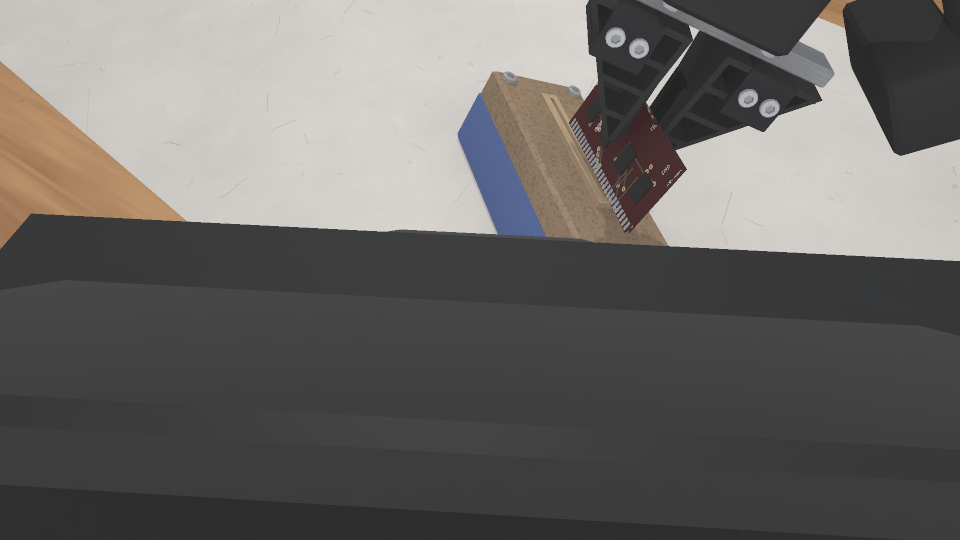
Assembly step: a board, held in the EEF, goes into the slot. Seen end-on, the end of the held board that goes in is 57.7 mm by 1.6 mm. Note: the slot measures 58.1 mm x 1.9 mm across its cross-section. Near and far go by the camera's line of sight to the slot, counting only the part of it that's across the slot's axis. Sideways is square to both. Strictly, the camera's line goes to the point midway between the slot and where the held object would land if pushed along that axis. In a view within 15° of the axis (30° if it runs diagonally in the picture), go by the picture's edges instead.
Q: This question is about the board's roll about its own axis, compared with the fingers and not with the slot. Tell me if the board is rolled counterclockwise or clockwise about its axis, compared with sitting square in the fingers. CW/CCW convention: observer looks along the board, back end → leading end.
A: Counterclockwise
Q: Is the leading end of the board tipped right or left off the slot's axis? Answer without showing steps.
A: Left
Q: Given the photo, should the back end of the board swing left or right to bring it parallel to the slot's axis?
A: Left
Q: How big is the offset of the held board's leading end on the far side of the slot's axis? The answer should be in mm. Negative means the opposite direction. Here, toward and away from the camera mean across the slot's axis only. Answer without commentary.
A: -19.5
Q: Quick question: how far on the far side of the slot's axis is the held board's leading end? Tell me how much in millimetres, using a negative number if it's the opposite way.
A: -19.5
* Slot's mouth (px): (577, 145)
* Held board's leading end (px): (596, 175)
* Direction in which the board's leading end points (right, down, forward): [-0.45, 0.61, 0.65]
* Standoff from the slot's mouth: 4.7 mm
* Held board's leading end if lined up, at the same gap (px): (583, 136)
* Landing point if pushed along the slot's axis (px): (590, 184)
